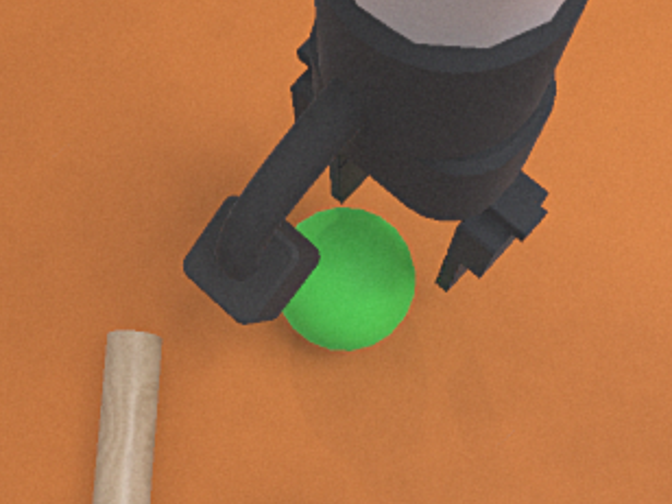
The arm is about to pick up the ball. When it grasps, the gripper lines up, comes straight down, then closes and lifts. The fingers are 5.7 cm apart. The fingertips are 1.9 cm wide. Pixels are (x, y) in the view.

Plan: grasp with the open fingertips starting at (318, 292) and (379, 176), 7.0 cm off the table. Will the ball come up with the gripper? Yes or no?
No
